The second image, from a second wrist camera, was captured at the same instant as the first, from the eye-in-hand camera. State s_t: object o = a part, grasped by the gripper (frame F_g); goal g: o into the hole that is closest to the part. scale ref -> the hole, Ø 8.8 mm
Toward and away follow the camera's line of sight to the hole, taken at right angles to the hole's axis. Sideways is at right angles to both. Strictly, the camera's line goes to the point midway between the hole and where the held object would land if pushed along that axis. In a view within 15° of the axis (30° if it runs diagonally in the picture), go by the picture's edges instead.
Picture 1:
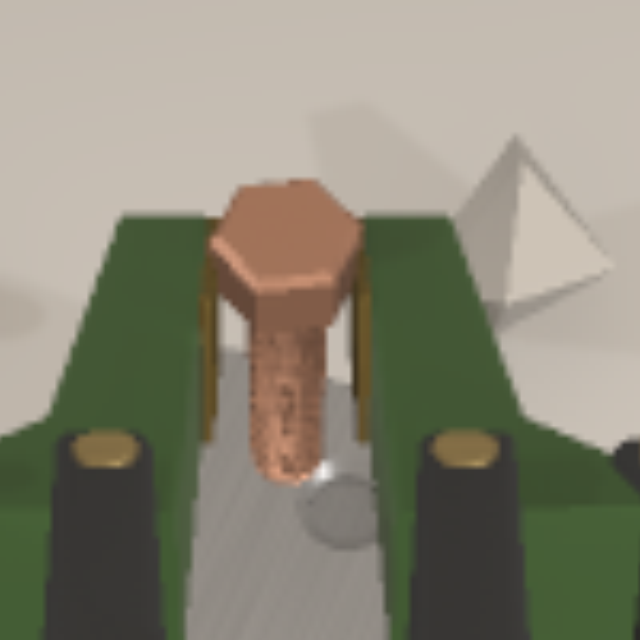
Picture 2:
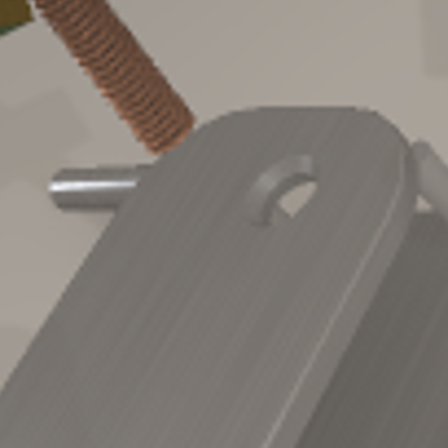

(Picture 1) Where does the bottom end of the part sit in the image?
(286, 455)
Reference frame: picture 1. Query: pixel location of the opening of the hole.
(347, 502)
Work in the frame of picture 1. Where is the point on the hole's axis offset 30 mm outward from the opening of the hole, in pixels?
(355, 395)
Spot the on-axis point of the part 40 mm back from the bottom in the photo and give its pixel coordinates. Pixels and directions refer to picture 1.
(286, 242)
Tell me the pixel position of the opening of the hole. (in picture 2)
(280, 190)
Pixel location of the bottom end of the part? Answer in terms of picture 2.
(172, 134)
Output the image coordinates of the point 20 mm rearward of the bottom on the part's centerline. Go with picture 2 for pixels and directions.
(79, 15)
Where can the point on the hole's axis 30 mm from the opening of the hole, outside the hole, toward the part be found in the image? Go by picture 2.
(139, 33)
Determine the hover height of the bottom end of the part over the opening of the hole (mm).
14.6 mm
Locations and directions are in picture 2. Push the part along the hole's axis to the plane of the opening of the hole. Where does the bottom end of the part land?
(238, 205)
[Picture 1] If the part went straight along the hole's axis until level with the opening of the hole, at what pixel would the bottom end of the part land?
(287, 504)
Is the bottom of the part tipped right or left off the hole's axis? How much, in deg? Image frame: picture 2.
left, 4°
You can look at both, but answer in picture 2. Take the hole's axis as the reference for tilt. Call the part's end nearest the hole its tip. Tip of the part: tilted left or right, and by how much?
Left by 4°
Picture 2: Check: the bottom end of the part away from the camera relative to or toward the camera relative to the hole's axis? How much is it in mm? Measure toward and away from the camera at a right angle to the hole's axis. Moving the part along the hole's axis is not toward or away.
away, 4.6 mm
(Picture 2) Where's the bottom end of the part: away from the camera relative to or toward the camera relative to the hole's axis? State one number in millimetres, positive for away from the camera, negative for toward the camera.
4.6
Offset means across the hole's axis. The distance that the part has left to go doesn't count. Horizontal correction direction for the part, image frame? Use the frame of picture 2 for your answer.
right
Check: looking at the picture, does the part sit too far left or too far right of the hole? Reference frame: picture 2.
Too far left
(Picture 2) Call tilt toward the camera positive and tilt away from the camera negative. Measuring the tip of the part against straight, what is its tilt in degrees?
+5°
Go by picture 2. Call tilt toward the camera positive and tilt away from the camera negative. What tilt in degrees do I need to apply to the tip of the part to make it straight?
-5°
